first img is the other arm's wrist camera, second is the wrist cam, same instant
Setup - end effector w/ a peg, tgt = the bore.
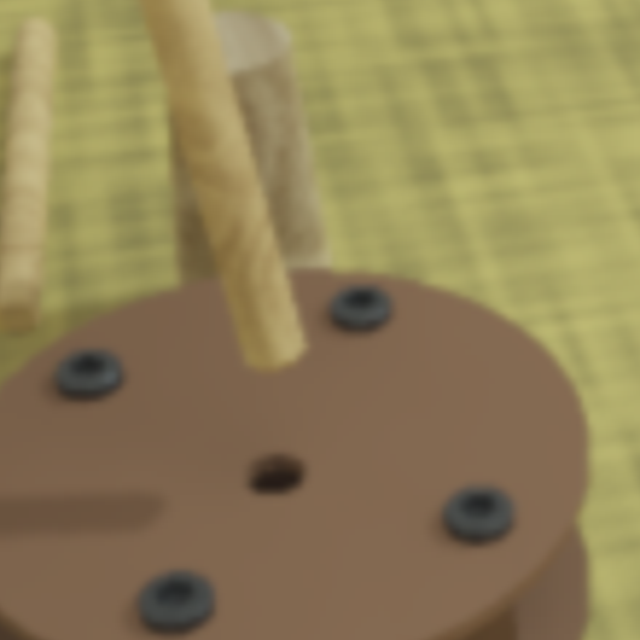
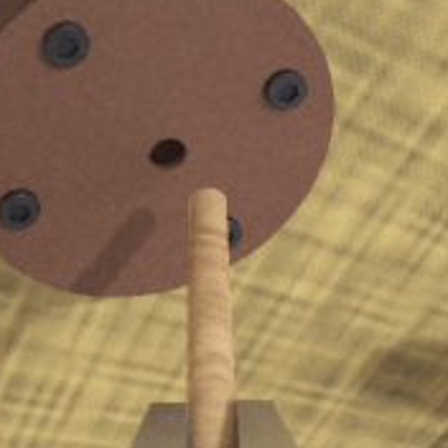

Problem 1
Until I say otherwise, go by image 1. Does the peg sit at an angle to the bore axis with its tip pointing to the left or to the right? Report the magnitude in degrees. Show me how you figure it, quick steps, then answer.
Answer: Tip at (276, 358)
30 mm back along its center line: (185, 43)
If it were straight, that would be at (242, 65)
The difference has a component of 54.5 px to the left
At about 12.53 px/mm, that's 54.5 / 12.53 = 4.3 mm
Its tail end leans asin(4.3 / 30) = 8° that way, so its tip points to the right
=> Right, 8 degrees

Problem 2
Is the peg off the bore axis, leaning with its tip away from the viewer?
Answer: No

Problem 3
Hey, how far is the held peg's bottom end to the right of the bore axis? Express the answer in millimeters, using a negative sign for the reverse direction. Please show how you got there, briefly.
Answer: Tip at (276, 358), bore at (275, 474)
Gap along the axis ≈ 15.0 mm
Pushed straight in, it lands at (291, 484)
Its miss has a component of 14.8 px to the right
Scale that way ≈ 10.88 px/mm
Offset = 14.8 / 10.88 = 1.4 mm
=> 1.4

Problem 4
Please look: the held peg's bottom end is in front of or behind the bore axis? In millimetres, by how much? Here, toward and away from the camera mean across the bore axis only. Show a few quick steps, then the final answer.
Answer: Image 1: tip at (276, 358), bore at (275, 474)
Image 2: tip at (207, 201), bore at (168, 154)
Let g be the gap along the axis, d the offset away from image 1's camera, and s the offset to the right in image 1
s ≈ 1.4 mm
In image 1 it looks 10.3 mm out along the axis: 0.76 g + 0.65 d = 10.3
In image 2 it looks 8.6 mm out along the axis: 0.54 g - 0.67 d - 0.51 s = 8.6
Solving: g = 15.1 mm, d = -1.8 mm
=> In front, 1.8 mm

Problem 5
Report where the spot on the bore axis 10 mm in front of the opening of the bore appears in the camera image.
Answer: (265, 392)

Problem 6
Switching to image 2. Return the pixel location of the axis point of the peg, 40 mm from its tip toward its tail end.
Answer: (211, 402)

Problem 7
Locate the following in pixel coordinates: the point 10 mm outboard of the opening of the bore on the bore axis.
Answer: (183, 187)

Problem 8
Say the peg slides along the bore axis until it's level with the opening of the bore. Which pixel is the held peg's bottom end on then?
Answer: (181, 151)

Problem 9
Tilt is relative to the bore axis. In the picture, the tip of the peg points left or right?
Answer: right

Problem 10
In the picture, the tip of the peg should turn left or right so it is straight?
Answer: left
